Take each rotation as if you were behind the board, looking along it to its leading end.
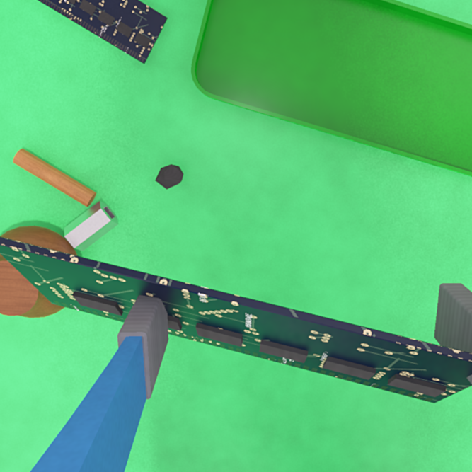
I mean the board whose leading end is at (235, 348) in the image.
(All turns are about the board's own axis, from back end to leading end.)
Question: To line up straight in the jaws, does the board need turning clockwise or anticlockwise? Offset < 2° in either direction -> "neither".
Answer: anticlockwise
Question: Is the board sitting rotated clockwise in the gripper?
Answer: yes
